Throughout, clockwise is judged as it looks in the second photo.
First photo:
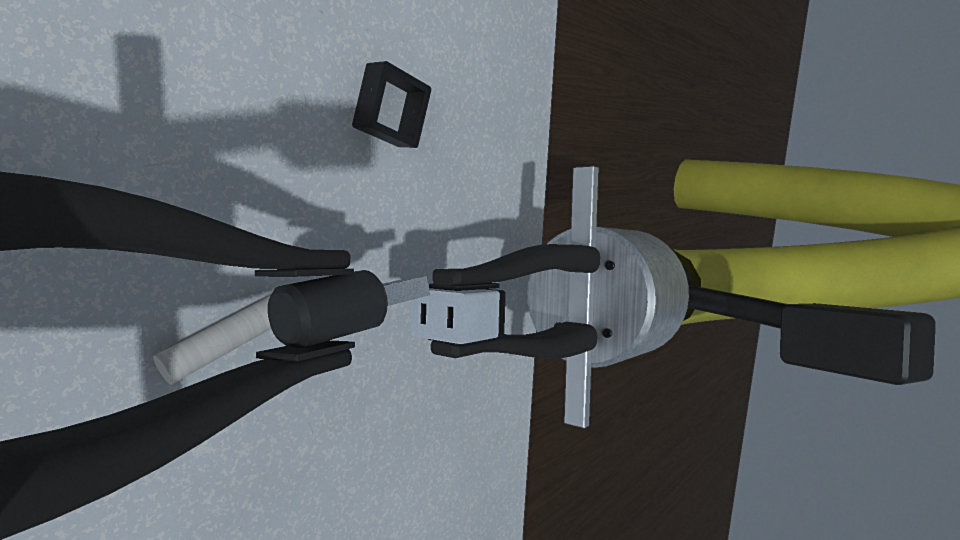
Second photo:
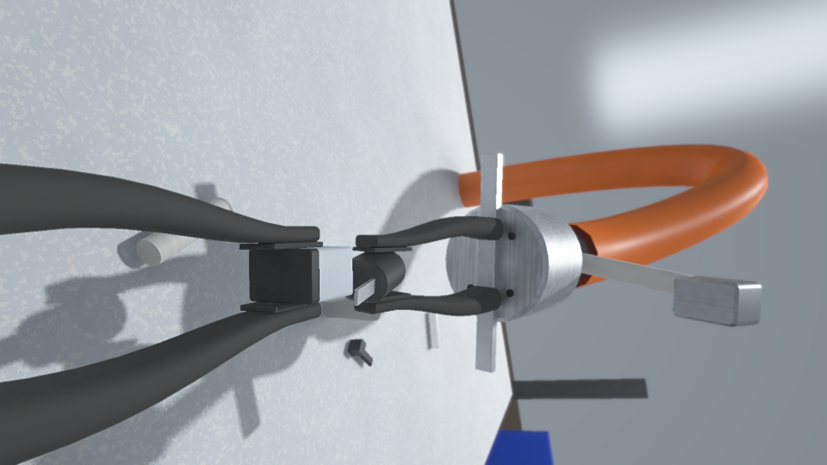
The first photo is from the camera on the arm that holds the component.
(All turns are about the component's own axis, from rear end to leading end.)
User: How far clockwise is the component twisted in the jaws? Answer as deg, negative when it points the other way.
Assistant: 5
